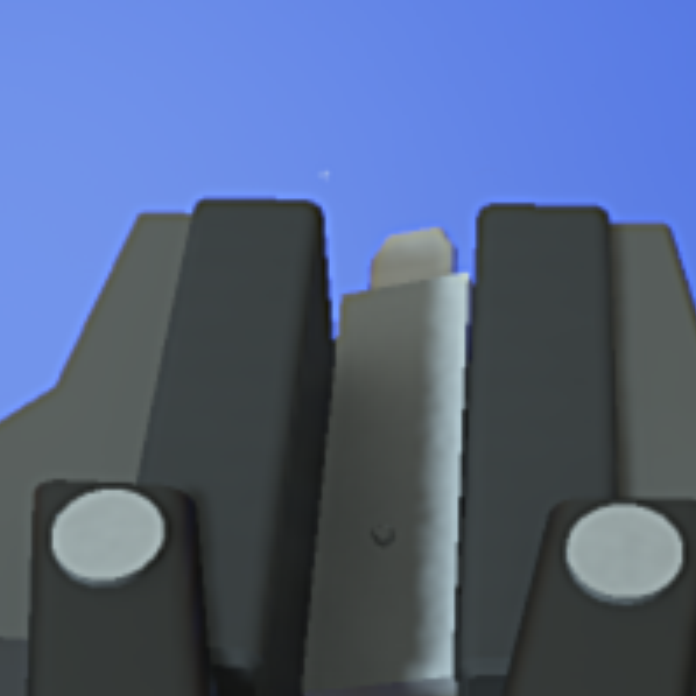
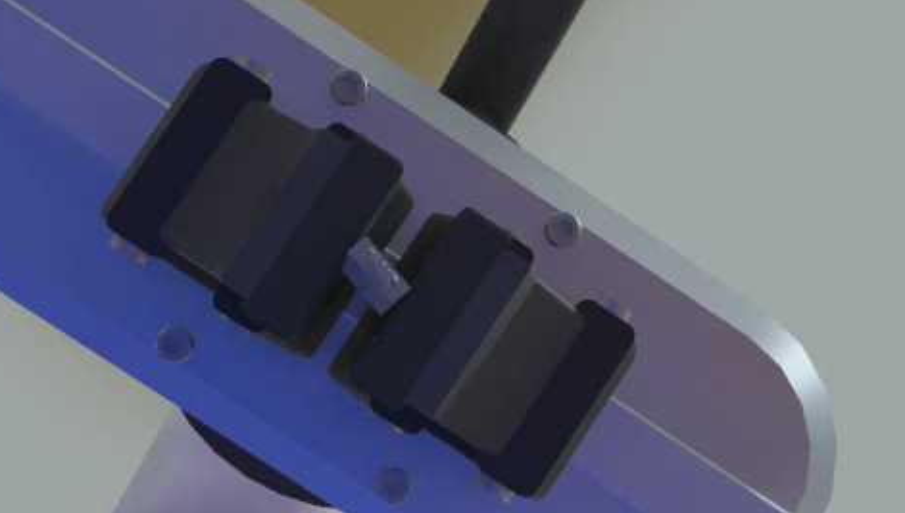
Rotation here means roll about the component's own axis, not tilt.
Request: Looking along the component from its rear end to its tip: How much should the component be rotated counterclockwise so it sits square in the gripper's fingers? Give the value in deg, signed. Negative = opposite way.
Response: -16
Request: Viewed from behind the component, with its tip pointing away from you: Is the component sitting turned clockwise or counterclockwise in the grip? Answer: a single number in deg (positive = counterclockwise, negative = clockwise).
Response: 16
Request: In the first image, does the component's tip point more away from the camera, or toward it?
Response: Away
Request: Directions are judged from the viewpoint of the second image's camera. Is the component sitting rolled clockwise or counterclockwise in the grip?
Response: Clockwise
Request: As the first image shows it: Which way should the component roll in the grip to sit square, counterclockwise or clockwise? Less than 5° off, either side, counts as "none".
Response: Clockwise
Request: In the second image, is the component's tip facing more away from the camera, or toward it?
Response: Toward
